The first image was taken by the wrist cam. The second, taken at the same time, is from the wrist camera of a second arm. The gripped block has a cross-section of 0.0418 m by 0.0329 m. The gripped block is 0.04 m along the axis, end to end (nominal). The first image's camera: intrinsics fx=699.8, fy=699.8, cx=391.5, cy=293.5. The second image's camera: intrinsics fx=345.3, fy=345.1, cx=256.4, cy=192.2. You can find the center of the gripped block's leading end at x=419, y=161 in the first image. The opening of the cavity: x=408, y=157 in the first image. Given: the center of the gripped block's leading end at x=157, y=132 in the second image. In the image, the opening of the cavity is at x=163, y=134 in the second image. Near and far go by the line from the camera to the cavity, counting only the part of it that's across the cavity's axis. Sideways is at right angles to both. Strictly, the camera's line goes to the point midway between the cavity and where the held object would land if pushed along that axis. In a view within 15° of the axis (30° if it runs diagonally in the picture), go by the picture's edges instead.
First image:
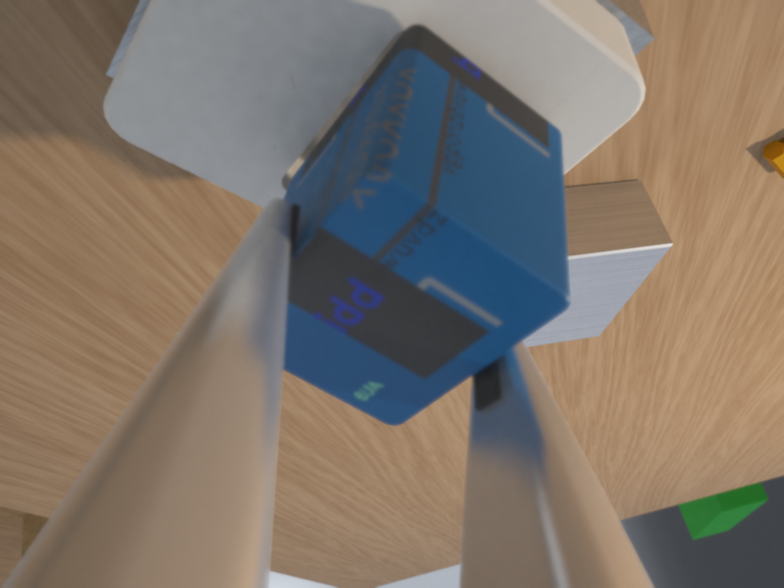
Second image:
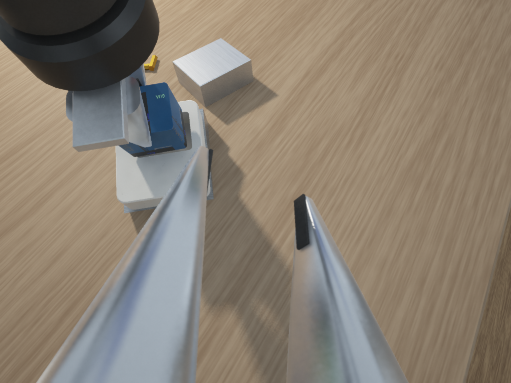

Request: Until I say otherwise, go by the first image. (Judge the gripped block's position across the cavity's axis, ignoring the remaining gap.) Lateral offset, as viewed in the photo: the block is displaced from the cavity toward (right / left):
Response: Right
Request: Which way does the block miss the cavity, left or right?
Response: right
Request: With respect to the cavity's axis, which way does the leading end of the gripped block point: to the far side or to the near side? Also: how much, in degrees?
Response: 6° to the far side
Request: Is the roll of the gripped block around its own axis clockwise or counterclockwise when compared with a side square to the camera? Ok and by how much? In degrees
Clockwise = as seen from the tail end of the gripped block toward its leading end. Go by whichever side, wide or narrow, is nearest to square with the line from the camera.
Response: 27° clockwise
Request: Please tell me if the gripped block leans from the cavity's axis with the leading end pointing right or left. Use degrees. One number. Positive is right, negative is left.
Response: 7
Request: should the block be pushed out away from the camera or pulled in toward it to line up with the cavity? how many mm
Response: pushed out away from the camera, 2.6 mm
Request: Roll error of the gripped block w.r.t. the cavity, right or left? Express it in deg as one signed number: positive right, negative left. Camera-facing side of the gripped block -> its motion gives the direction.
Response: -1
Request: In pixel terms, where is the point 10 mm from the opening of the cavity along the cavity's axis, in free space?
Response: x=408, y=193
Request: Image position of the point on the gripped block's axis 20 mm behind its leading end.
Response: x=404, y=230
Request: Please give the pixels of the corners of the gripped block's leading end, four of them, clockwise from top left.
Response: x=414, y=16, x=568, y=135, x=422, y=268, x=287, y=183
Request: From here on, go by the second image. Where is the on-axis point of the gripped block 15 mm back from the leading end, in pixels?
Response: x=150, y=124
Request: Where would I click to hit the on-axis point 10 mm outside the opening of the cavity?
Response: x=159, y=127
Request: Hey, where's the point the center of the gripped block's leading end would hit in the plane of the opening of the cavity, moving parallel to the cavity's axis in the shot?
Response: x=159, y=134
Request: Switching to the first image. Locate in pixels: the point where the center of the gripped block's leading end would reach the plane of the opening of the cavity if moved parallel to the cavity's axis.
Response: x=418, y=146
